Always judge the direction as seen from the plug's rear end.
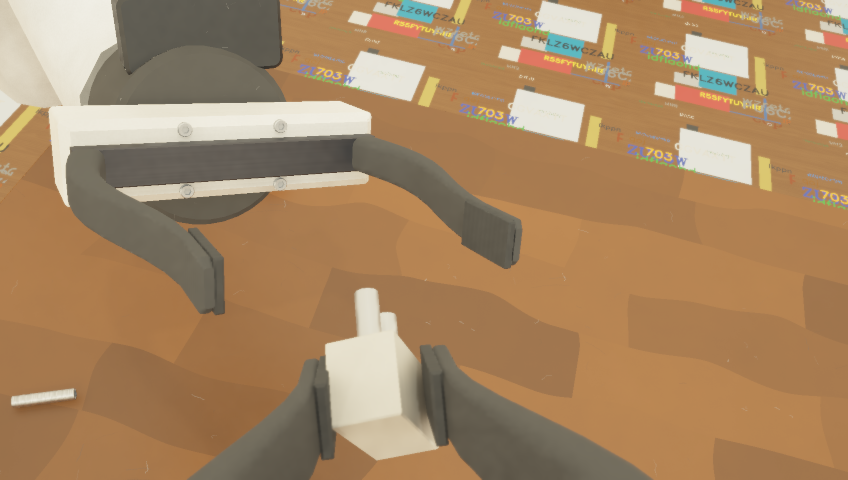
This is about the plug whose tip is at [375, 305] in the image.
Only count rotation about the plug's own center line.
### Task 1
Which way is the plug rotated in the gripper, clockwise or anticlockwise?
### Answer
anticlockwise
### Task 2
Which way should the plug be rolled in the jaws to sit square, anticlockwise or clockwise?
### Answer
clockwise
